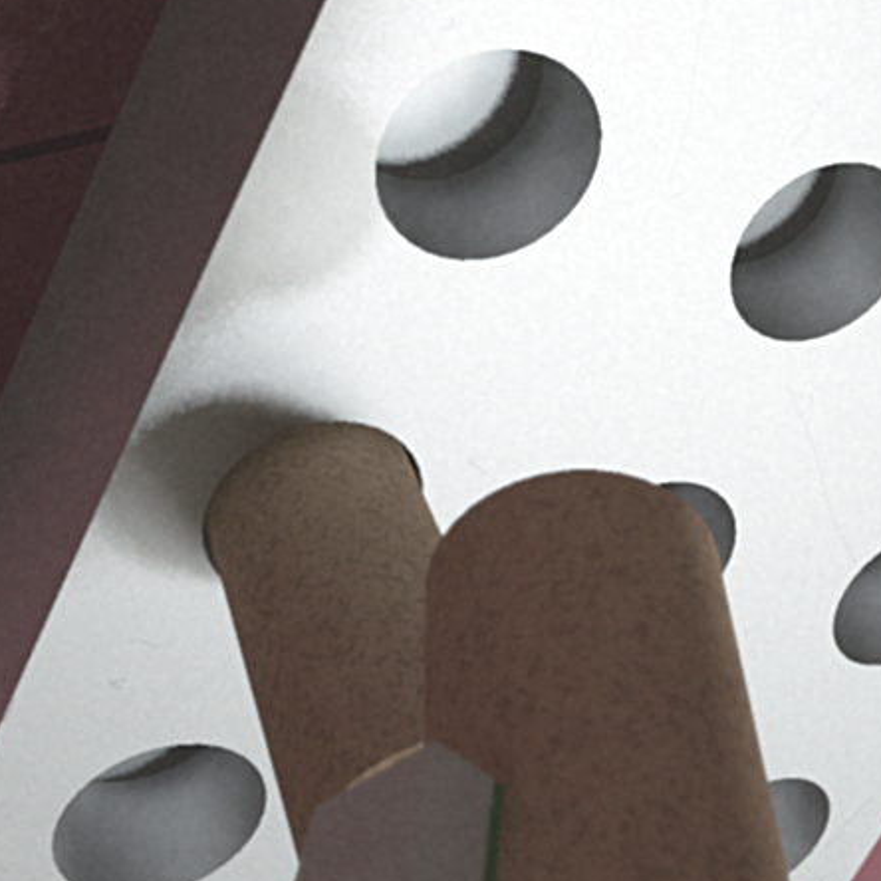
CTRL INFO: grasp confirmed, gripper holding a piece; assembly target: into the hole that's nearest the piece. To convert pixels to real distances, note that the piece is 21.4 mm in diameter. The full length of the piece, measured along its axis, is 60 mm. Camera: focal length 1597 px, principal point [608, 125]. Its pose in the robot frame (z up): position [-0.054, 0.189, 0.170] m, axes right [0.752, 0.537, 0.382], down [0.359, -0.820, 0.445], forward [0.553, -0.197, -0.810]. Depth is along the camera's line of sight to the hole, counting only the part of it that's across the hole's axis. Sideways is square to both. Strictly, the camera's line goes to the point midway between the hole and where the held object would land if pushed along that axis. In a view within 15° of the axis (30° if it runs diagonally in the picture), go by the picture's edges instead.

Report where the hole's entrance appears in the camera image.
[491, 157]

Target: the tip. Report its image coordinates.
[571, 564]

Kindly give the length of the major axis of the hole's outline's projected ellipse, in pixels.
241 px

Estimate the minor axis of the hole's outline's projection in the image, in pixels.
198 px

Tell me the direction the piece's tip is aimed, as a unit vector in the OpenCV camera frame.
[-0.09, -0.46, 0.88]

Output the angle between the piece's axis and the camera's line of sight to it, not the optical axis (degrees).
43 degrees

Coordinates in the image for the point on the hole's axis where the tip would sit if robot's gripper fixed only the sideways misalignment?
[688, 438]

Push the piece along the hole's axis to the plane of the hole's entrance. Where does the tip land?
[404, 256]

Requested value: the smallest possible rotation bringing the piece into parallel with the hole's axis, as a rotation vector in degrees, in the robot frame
[-9, 15, 0]

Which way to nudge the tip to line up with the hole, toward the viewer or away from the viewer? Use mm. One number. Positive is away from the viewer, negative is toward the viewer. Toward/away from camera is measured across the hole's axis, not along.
-4.4

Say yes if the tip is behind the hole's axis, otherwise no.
Yes

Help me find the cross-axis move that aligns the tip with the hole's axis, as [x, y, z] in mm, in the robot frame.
[2.3, 12.6, 0.0]

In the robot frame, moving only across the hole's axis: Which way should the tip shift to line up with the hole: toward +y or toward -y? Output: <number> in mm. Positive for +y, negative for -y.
12.6

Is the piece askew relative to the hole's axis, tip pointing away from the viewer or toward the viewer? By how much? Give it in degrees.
Away, 8 degrees

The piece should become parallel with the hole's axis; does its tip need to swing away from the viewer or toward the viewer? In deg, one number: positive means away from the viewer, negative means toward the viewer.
-8

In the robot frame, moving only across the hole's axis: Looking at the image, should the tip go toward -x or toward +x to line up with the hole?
+x

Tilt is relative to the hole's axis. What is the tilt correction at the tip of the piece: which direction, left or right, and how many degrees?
Left, 15°

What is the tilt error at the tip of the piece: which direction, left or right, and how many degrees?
Right, 15°
